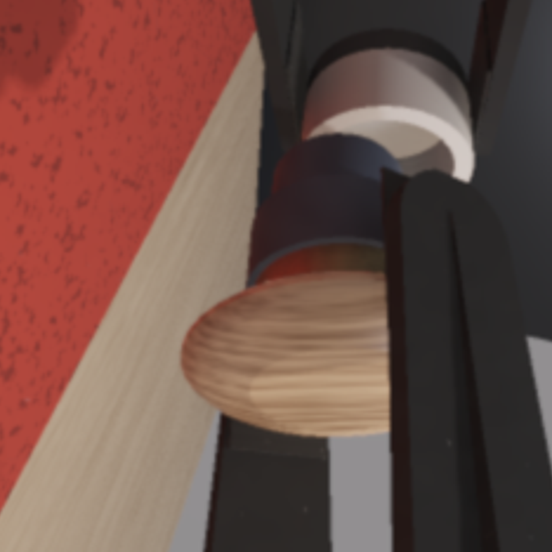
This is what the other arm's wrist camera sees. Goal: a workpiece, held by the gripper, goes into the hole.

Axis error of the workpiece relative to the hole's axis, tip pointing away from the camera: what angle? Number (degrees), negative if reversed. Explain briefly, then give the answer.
Tip at x=338, y=178
50 mm back along its center line: x=342, y=375
If it were straight, that would be at x=323, y=387
The difference has a component of 10.6 px nearer to the camera
At about 1.89 px/mm, that's 10.6 / 1.89 = 5.6 mm
Its back end leans asin(5.6 / 50) = 6° that way, so its tip points further from the camera
=> +6

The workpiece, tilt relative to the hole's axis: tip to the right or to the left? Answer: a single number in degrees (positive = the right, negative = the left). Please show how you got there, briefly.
Tip at x=338, y=178
50 mm back along its center line: x=342, y=375
If it were straight, that would be at x=323, y=387
The difference has a component of 19.0 px to the right
At about 5.38 px/mm, that's 19.0 / 5.38 = 3.5 mm
Its back end leans asin(3.5 / 50) = 4° that way, so its tip points to the left
=> -4

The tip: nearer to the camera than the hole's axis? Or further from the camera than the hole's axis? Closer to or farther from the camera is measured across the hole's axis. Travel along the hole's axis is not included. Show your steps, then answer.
Tip at x=338, y=178, hole at x=385, y=168
Gap along the axis ≈ 8.1 mm
Pushed straight in, it lands at x=340, y=152
Its miss has a component of 14.0 px nearer to the camera
Scale that way ≈ 2.68 px/mm
Offset = 14.0 / 2.68 = 5.2 mm
=> Nearer

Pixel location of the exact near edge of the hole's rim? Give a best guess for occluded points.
x=390, y=120

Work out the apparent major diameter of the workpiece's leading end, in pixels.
122

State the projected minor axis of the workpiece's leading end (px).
86

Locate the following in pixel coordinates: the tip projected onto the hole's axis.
x=385, y=194
